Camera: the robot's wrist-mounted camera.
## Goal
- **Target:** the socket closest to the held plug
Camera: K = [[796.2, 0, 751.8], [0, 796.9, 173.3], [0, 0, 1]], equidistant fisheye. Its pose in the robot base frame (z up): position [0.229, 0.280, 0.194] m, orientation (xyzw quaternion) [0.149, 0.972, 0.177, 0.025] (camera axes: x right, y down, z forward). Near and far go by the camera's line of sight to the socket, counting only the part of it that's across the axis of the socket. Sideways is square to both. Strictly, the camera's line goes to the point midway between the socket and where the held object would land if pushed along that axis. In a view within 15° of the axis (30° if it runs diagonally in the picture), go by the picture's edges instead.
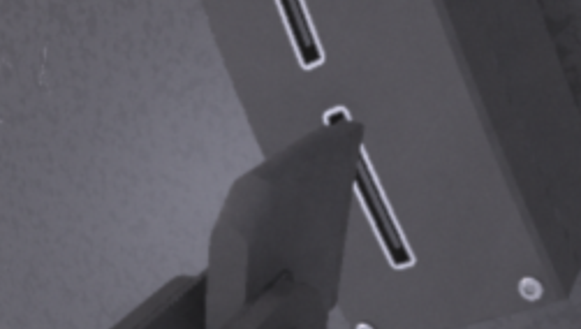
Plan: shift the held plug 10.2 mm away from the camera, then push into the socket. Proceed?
Not yet. Tilt the held plug's tail end 6 deg away from the camera, pivoting on its leading end. Roll it 37 deg counterclockwise, as seen from its tail end. Then make that move, and guide it straight in.
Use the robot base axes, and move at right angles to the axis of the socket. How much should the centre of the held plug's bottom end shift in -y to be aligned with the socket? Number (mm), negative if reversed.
-3.5
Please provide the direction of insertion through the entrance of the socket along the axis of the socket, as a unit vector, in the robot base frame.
[0.00, 0.00, -1.00]
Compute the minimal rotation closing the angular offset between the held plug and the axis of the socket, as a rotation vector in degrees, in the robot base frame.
[-2, 6, 0]
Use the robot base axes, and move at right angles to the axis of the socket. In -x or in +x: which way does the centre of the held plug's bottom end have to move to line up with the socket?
+x
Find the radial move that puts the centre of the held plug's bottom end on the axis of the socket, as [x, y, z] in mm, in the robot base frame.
[9.6, 3.5, 0.0]
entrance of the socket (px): [368, 190]
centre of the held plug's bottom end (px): [338, 215]
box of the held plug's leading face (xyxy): [316, 116, 365, 305]
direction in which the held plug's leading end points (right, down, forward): [-0.09, -0.30, 0.95]
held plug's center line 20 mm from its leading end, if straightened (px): [279, 270]
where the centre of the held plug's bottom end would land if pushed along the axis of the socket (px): [399, 160]
